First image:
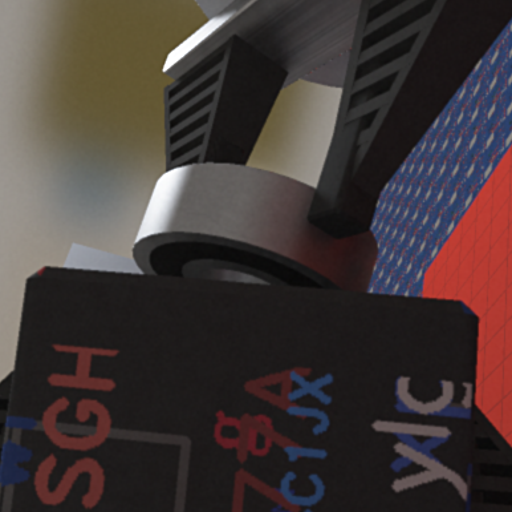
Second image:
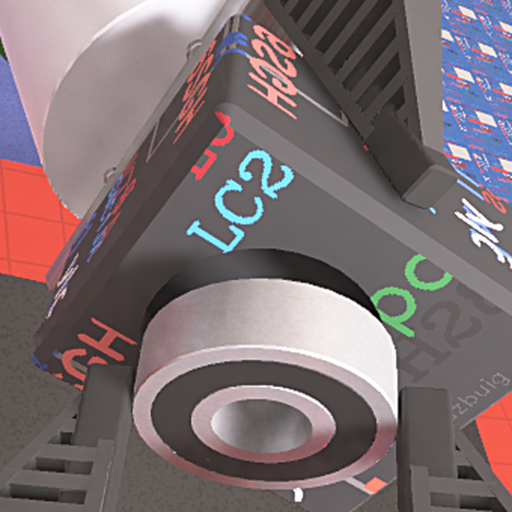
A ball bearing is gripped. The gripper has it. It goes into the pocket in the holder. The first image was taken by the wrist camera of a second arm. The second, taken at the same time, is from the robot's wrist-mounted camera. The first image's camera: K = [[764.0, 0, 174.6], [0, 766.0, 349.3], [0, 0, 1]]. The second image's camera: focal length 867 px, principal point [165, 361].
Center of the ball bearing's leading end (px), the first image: [243, 289]
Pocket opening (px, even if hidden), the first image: [255, 323]
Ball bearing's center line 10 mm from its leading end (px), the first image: [259, 239]
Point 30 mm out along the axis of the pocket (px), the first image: [270, 163]
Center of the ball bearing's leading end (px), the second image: [266, 362]
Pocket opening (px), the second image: [260, 352]
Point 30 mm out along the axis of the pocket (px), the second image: [254, 480]
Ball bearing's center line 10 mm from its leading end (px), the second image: [262, 412]
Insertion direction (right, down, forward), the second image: [0.11, -0.64, 0.76]
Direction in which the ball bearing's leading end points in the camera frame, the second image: [0.13, -0.80, 0.58]
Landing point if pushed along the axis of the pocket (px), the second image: [267, 341]
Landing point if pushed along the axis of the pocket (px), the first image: [240, 321]
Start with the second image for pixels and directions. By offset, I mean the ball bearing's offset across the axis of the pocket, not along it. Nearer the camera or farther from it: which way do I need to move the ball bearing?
Farther from it.
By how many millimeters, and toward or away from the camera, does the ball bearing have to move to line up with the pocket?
2.5 mm away from the camera.
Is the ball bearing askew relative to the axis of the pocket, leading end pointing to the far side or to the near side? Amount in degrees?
Near side, 14°
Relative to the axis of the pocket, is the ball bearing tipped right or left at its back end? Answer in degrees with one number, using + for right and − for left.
-2
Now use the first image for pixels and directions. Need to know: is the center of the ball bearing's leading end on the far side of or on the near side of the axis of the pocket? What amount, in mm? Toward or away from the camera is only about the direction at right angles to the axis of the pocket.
Near side, 0.5 mm
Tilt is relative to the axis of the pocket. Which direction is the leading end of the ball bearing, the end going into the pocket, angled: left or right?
left
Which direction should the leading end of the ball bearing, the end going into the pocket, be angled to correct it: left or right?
right
